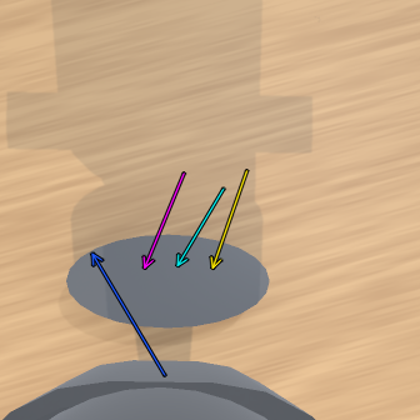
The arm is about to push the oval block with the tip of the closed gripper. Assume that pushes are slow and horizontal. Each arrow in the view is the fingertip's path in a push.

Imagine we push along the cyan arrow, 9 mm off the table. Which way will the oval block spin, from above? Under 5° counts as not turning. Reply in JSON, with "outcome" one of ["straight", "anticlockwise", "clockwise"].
{"outcome": "straight"}
